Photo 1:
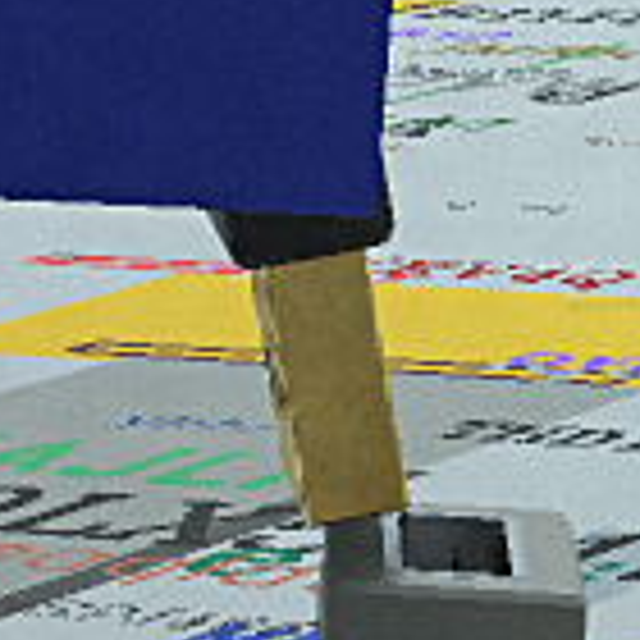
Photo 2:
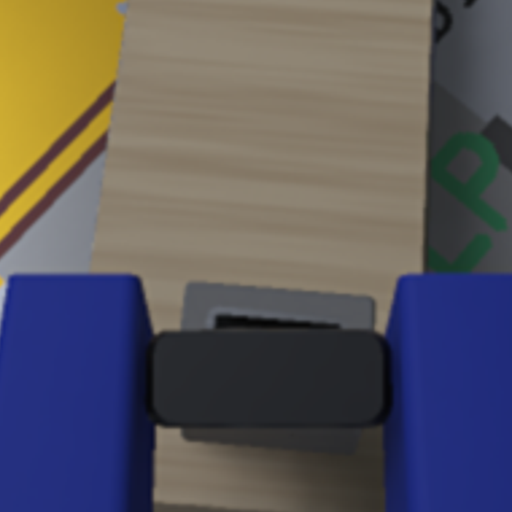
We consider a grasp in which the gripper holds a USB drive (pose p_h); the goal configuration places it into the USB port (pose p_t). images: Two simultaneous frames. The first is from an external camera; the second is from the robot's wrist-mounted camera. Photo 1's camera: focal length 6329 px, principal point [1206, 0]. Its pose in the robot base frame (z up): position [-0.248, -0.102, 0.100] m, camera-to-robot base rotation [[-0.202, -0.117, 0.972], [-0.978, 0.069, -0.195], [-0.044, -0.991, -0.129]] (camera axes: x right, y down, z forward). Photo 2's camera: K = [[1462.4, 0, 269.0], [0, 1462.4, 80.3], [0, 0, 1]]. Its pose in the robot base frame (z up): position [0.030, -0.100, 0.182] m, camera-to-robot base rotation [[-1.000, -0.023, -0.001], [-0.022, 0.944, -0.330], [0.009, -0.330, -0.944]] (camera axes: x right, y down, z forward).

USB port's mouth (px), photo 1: [454, 544]
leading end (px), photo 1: [348, 496]
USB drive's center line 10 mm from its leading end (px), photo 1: [308, 276]
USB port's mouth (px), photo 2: [276, 342]
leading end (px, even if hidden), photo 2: [271, 386]
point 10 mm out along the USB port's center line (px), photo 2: [279, 309]
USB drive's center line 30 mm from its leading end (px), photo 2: [268, 378]
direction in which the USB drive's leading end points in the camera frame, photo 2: [0.01, 0.22, 0.97]
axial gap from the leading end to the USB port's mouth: 1.8 mm
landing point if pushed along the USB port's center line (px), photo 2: [270, 392]
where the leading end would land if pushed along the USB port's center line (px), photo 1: [344, 537]
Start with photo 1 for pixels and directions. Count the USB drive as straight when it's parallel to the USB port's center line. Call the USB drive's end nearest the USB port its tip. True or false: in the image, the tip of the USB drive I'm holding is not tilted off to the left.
True
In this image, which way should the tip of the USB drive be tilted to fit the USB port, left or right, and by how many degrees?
Left, 14 degrees
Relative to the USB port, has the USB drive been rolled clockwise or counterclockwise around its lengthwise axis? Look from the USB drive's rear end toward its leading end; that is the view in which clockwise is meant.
counterclockwise
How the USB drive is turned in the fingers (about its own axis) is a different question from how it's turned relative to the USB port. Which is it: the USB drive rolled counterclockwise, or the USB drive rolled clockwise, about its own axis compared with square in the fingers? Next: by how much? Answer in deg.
0°
